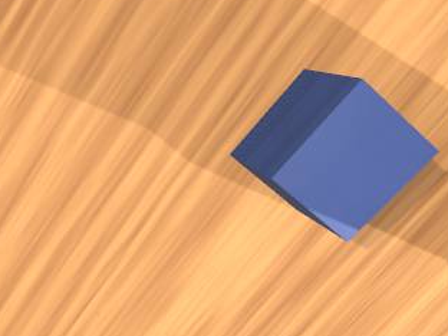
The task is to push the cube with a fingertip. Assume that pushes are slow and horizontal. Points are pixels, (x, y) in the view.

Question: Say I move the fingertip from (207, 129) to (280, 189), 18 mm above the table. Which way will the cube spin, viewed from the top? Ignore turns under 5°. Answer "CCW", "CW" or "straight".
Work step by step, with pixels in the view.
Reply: In the view, it goes mostly right.
The center of mass is at (325, 153). Projected to the push's height, it's at (317, 150).
The push's line passes below the center of mass.
Pushing right, below the center of mass, turns it counterclockwise.
Answer: CCW
